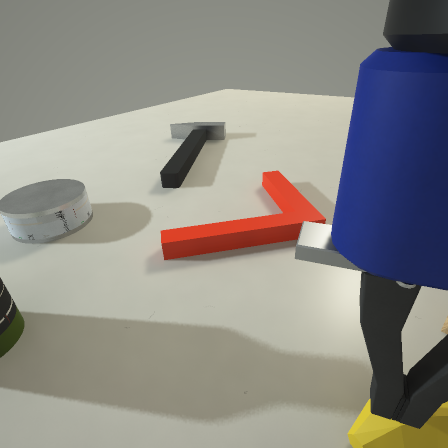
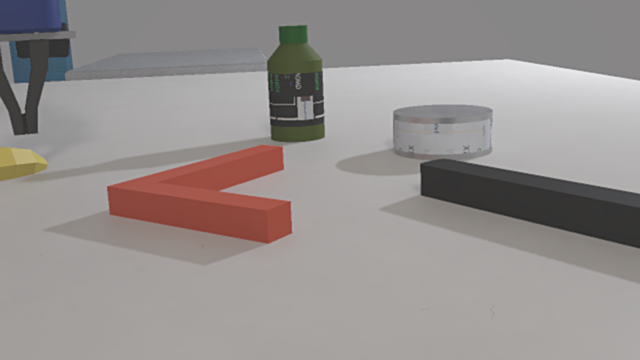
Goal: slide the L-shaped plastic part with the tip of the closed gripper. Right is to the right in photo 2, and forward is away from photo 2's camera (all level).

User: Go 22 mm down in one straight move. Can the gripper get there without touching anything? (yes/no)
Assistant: no
